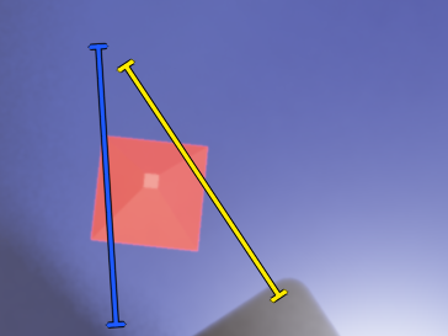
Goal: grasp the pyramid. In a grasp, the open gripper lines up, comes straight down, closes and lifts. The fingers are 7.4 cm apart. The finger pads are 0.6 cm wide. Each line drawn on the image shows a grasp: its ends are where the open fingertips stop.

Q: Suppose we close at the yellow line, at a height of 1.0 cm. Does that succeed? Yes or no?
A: No
